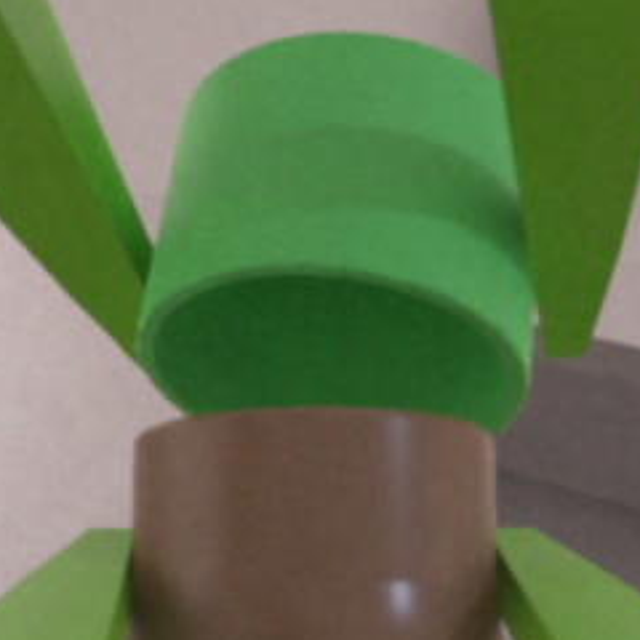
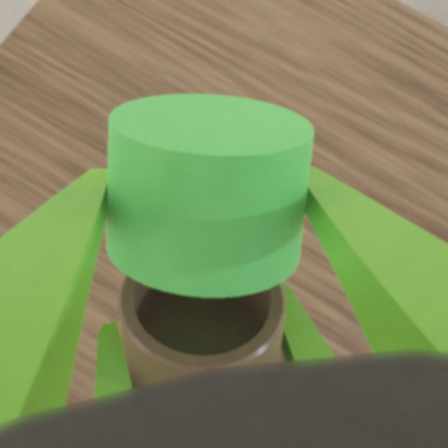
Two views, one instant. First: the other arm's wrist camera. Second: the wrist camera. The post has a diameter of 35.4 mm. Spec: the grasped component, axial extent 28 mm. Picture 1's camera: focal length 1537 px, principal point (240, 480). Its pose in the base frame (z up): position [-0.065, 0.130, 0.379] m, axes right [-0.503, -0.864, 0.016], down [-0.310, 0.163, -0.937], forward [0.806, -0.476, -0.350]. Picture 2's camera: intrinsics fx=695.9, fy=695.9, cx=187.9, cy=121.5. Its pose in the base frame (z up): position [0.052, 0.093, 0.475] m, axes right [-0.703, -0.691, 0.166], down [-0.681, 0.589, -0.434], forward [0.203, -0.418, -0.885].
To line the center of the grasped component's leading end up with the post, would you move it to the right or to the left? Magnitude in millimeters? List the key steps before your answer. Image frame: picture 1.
Leading end at (329, 376), post at (312, 438)
Gap along the axis ≈ 7.5 mm
Pushed straight on, it lands at (329, 448)
Its miss has a component of 17.6 px to the right
Scale that way ≈ 9.93 px/mm
Offset = 17.6 / 9.93 = 1.8 mm
So: Left, 1.8 mm
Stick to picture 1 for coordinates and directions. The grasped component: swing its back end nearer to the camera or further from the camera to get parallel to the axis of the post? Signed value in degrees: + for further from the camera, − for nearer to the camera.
-19
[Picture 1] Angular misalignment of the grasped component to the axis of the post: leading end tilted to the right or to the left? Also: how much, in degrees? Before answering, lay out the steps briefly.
Leading end at (329, 376)
20 mm back along its center line: (351, 218)
If it were straight, that would be at (327, 189)
The difference has a component of 24.1 px to the right
At about 9.35 px/mm, that's 24.1 / 9.35 = 2.6 mm
Its back end leans asin(2.6 / 20) = 7° that way, so its leading end points to the left
So: Left, 7°
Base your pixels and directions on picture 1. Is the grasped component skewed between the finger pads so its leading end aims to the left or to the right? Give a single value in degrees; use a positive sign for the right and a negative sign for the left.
-3
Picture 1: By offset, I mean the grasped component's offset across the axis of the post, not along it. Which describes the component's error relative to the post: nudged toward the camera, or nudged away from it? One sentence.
It's nudged away from the camera.
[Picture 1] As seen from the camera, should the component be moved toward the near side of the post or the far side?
near
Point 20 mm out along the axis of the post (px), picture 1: (310, 241)
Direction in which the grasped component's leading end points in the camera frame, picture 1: [-0.15, 0.89, -0.43]
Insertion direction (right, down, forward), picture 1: [0.00, 0.99, -0.13]
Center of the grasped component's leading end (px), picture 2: (202, 246)
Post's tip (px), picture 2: (202, 295)
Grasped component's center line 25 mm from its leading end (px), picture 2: (210, 134)
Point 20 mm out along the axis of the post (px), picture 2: (204, 228)
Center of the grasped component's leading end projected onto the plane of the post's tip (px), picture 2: (201, 270)
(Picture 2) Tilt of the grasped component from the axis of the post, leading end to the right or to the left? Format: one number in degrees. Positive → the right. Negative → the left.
-2
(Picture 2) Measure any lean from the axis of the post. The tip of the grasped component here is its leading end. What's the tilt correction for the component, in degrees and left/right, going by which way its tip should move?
2° right
